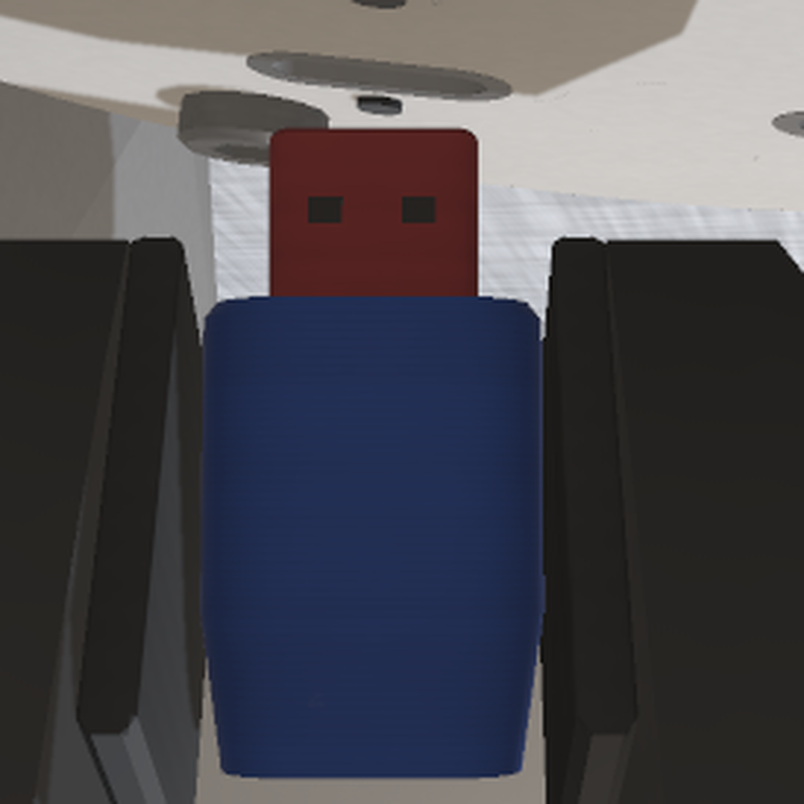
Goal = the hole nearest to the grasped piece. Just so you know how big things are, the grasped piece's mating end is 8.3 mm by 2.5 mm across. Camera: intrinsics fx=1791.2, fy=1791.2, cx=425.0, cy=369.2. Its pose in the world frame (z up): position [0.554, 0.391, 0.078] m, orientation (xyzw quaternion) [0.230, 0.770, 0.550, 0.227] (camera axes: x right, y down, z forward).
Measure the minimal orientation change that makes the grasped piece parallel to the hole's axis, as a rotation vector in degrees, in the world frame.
[3, 5, -1]
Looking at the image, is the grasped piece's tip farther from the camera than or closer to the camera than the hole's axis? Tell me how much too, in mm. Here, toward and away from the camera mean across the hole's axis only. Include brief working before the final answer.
Tip at [373, 133], hole at [379, 76]
Gap along the axis ≈ 2.6 mm
Pushed straight in, it lands at [380, 68]
Its miss has a component of 8.3 px closer to the camera
Scale that way ≈ 5.94 px/mm
Offset = 8.3 / 5.94 = 1.4 mm
So: 1.4 mm closer
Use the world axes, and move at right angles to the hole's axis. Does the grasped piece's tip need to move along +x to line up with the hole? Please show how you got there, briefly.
Move right ≈ 0.0 mm, along [-0.75, 0.66, -0.01]
Move farther from the camera ≈ 1.4 mm, along [0.65, 0.73, -0.22]
x: 0.0 × -0.75 + 1.4 × 0.65 = 0.9 mm
So: Yes
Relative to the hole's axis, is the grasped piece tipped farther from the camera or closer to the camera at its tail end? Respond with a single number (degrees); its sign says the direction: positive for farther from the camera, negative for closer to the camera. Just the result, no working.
-1
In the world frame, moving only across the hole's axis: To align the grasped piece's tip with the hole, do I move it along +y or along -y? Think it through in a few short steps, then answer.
Move right ≈ 0.0 mm, along [-0.75, 0.66, -0.01]
Move farther from the camera ≈ 1.4 mm, along [0.65, 0.73, -0.22]
y: 0.0 × 0.66 + 1.4 × 0.73 = 1.0 mm
So: +y
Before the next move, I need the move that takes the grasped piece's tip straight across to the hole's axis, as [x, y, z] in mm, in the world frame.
[0.9, 1.0, -0.3]
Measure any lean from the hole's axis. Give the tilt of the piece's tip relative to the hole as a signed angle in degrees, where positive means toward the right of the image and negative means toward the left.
-6°
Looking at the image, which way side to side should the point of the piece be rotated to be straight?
Right
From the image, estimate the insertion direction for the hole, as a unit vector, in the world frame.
[-0.14, -0.17, -0.98]
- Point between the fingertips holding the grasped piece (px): [372, 349]
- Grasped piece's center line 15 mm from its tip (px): [372, 510]
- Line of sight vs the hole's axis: 76°
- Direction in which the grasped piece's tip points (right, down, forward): [0.00, -1.00, 0.10]
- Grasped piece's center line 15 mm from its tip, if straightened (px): [333, 508]
